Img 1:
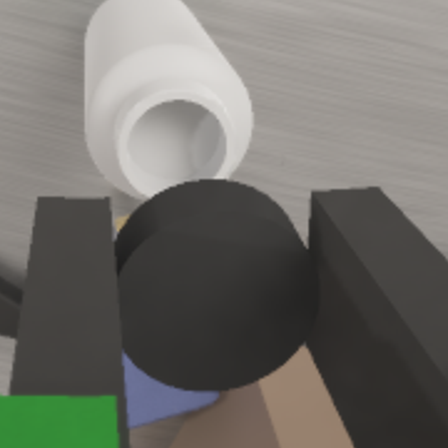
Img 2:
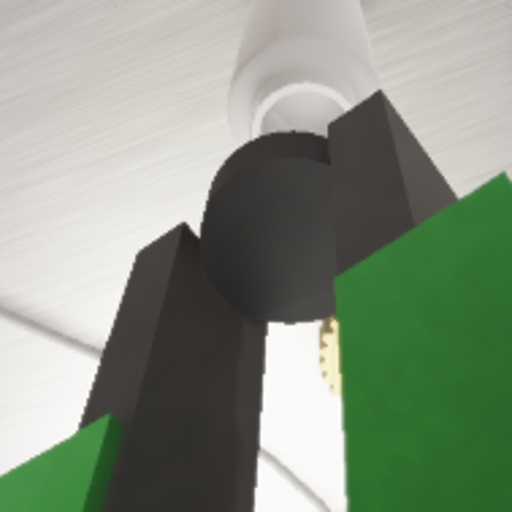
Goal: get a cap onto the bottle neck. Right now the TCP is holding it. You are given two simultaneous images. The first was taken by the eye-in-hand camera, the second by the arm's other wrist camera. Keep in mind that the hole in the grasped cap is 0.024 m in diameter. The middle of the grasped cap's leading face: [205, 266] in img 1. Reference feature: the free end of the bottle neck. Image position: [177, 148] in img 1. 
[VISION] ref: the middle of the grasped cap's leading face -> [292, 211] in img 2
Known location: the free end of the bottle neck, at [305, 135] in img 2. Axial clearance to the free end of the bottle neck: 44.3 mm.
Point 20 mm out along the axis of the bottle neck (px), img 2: [305, 172]

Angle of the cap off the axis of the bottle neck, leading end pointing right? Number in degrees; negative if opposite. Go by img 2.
0
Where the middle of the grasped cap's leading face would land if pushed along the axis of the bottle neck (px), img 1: [175, 167]
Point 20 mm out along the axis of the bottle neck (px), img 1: [188, 184]

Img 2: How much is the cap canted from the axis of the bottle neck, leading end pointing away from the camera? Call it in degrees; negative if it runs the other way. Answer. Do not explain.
1

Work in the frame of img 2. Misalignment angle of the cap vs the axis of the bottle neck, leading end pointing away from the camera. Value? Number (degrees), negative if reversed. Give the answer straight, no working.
1
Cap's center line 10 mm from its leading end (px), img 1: [214, 298]
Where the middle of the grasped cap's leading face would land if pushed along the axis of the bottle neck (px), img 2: [295, 119]

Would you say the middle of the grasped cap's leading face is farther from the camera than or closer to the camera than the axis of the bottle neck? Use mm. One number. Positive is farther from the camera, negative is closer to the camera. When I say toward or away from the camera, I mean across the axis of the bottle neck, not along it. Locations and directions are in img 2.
-3.2
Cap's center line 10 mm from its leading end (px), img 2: [291, 238]

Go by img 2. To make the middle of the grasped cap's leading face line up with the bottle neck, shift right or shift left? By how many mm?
Right, 2.1 mm
